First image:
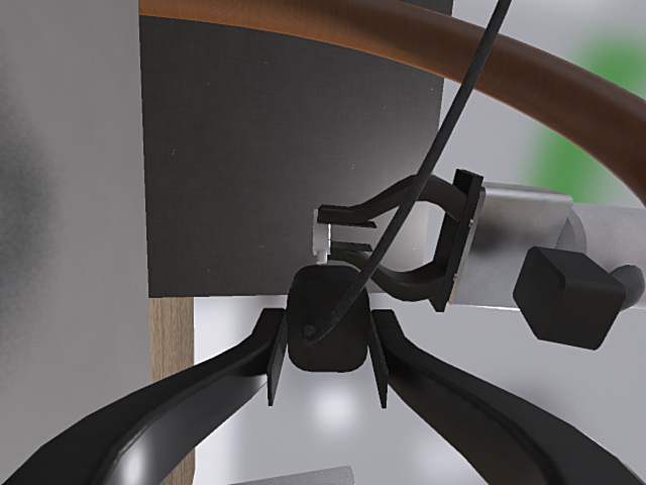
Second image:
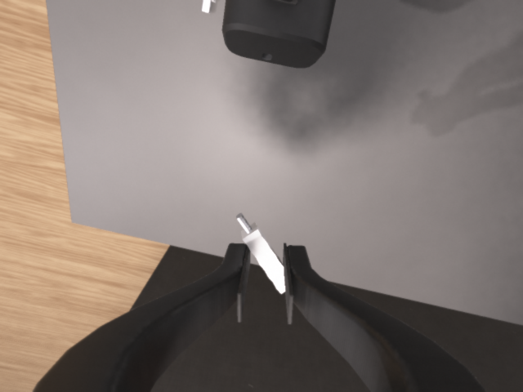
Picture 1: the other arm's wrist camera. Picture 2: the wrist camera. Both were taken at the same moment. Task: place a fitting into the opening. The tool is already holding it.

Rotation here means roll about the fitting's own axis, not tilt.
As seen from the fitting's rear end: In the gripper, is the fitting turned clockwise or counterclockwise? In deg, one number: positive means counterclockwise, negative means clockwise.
-11.0
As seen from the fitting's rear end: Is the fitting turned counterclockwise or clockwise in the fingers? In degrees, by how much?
11.0 deg clockwise
